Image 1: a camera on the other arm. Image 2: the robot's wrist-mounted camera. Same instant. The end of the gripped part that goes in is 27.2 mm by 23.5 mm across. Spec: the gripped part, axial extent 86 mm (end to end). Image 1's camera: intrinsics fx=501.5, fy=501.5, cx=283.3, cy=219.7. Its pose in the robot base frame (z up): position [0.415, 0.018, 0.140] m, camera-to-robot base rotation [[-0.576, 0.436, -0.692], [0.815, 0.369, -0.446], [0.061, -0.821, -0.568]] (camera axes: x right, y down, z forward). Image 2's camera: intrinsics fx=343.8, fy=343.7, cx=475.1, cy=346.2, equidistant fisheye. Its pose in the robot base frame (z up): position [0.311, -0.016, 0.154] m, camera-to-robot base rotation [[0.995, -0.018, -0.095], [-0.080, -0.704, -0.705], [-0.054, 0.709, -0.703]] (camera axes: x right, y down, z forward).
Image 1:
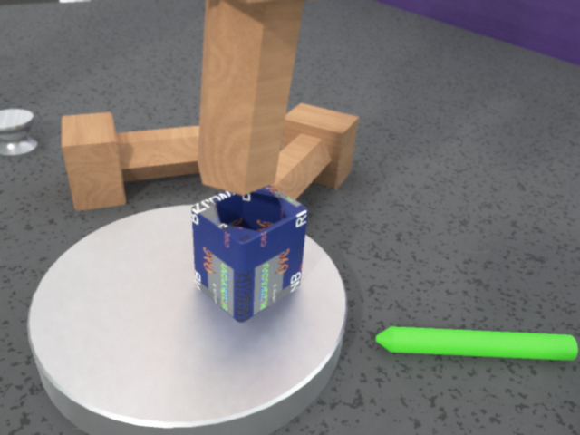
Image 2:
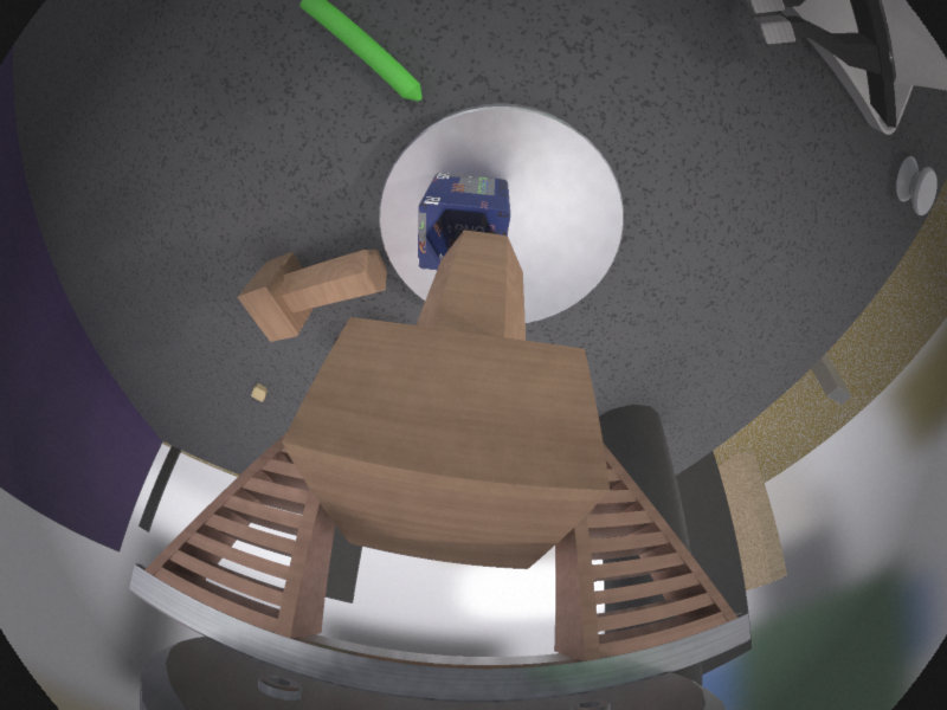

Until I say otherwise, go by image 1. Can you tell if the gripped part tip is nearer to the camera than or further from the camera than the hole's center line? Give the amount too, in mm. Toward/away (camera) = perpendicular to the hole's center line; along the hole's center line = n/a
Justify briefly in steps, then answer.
Image 1: tip at [235, 175], hole at [250, 207]
Image 2: tip at [482, 264], hole at [461, 241]
Let g be the gap along the axis, d the offset away from image 1's camera, and s the offset to the right in image 1
s ≈ -5.3 mm
In image 1 it looks 10.6 mm out along the axis: 0.84 g + 0.55 d + 0.01 s = 10.6
In image 2 it looks 8.0 mm across the axis (right is positive): -0.59 d - 0.81 s = 8.0
Solving: g = 16.8 mm, d = -6.3 mm
=> nearer, 6.3 mm
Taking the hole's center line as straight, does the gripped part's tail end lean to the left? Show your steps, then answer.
Tip at [235, 175]
50 mm back along its center line: [251, 19]
If it were straight, that would be at [236, 16]
The difference has a component of 15.2 px to the right
At about 3.66 px/mm, that's 15.2 / 3.66 = 4.2 mm
Its tail end leans asin(4.2 / 50) = 5° that way, so its tip points to the left
=> no
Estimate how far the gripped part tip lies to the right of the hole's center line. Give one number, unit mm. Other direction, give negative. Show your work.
Tip at [235, 175], hole at [250, 207]
Gap along the axis ≈ 16.9 mm
Pushed straight in, it lands at [235, 217]
Its miss has a component of 15.0 px to the left
Scale that way ≈ 2.81 px/mm
Offset = 15.0 / 2.81 = 5.3 mm
=> -5.3
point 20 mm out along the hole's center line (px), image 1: [251, 158]
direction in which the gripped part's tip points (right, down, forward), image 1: [-0.15, 0.80, 0.58]
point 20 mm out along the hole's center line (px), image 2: [456, 269]
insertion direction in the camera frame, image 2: [0.05, -0.71, 0.70]
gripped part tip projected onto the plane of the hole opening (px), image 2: [483, 240]
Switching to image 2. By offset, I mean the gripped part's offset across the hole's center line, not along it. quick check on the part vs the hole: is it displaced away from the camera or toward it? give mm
toward the camera, 1.3 mm
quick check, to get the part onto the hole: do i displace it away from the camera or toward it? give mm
away from the camera, 1.3 mm
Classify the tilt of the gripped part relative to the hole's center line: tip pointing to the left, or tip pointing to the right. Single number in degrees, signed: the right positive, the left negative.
+3
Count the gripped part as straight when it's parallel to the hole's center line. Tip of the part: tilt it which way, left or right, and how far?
3° to the left
